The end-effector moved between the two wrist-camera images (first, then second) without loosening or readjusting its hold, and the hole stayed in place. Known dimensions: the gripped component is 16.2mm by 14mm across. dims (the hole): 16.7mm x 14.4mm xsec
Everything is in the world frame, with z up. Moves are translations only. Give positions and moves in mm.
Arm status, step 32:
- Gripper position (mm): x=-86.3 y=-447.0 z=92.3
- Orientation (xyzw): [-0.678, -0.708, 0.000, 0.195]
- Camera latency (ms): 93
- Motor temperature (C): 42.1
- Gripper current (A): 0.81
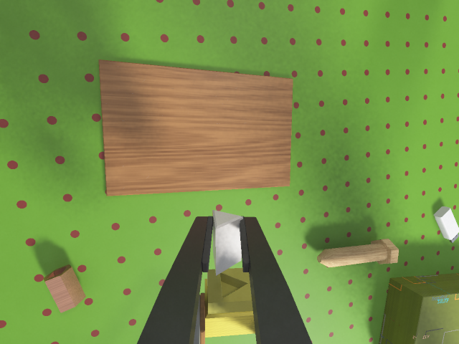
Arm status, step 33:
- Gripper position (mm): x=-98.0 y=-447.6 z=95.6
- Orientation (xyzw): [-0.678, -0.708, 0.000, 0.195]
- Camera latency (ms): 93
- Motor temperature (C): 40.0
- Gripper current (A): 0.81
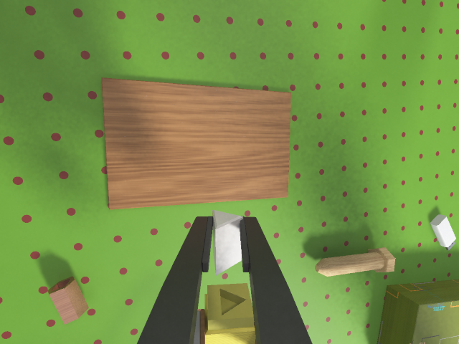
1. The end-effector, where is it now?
x=-98.0 y=-447.6 z=95.6

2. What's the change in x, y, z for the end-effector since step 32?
x=-11.7 y=-0.6 z=3.3
